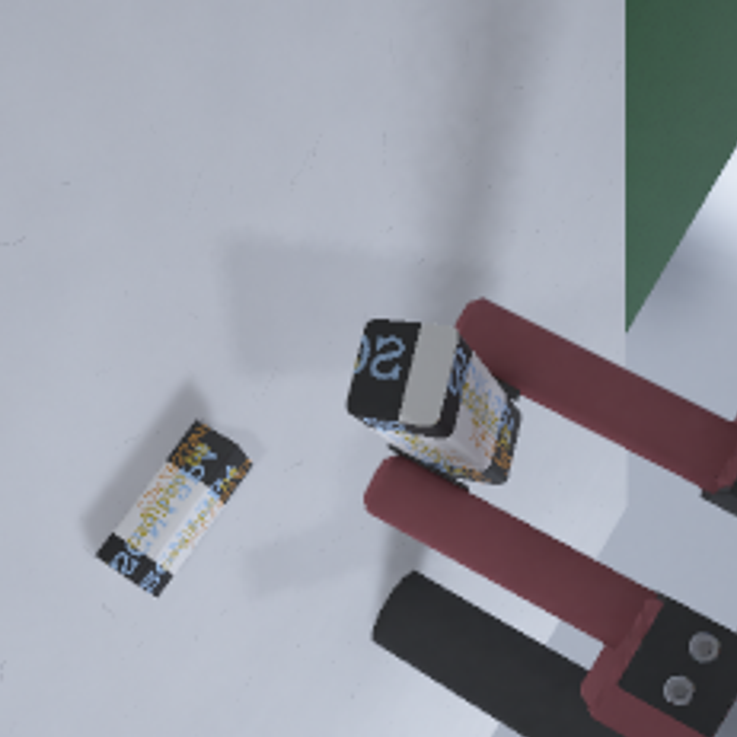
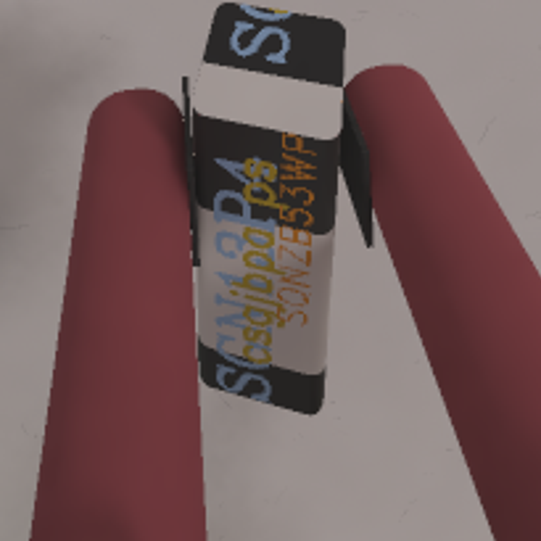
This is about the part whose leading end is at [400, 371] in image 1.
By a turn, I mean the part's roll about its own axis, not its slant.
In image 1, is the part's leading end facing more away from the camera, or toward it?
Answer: Toward
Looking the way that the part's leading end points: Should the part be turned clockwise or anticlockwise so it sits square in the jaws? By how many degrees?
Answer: Anticlockwise, 17°
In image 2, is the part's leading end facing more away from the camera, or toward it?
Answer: Away
